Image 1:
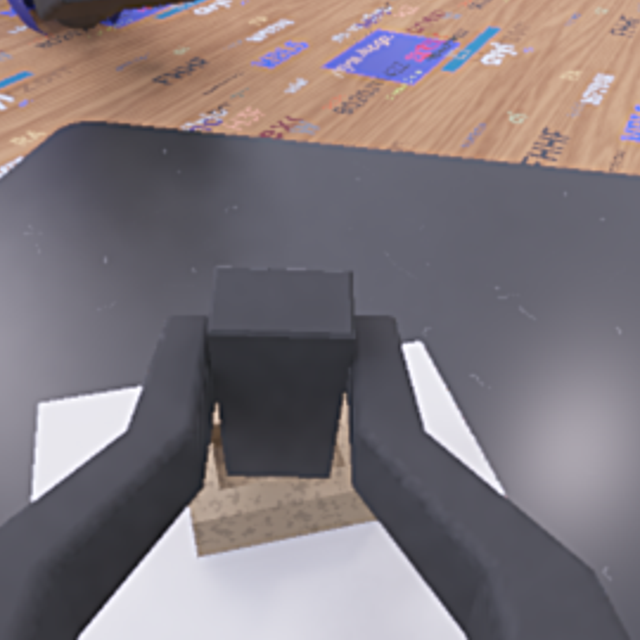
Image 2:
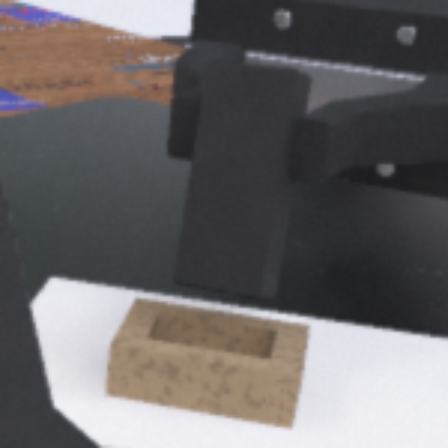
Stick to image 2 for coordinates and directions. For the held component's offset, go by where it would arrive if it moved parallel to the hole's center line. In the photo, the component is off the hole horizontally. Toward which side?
The right side
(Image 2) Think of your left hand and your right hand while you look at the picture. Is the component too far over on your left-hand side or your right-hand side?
It's too far over on the right-hand side.
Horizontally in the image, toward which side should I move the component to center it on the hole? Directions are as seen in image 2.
The left.
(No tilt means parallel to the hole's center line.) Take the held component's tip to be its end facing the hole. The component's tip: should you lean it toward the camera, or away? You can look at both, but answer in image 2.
away
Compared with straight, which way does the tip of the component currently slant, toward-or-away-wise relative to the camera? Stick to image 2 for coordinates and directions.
Toward the camera
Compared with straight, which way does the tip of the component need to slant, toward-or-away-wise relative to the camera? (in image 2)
Away from the camera
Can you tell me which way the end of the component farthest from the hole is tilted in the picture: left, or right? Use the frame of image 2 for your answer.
Right
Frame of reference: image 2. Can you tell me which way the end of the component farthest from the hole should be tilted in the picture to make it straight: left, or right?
Left
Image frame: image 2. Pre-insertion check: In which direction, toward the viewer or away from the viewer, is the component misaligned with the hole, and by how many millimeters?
Away from the viewer, 8.5 mm
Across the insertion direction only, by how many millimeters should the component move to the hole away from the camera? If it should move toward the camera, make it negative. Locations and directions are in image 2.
-8.5 mm
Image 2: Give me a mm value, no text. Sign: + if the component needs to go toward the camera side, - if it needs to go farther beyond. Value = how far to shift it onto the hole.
8.5
